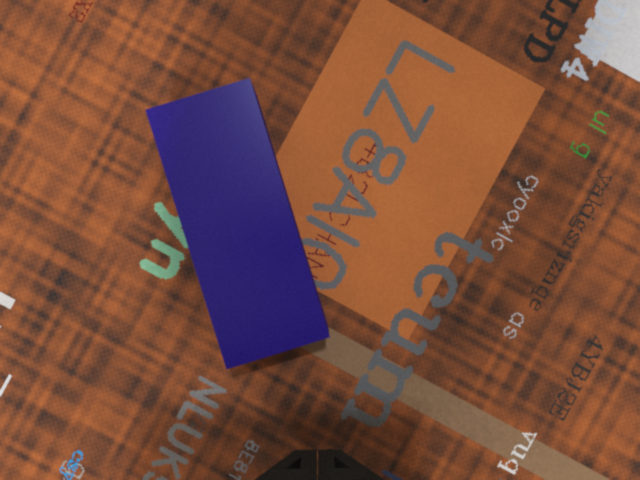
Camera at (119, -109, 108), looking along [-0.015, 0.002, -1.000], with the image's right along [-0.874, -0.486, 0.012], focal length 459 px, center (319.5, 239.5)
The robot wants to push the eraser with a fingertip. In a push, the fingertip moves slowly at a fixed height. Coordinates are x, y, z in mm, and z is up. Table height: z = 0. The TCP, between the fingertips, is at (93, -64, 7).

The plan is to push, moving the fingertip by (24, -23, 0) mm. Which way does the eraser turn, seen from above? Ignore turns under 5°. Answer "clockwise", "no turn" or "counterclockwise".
no turn

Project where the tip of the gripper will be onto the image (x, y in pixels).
(274, 325)

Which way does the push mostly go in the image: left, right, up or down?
up
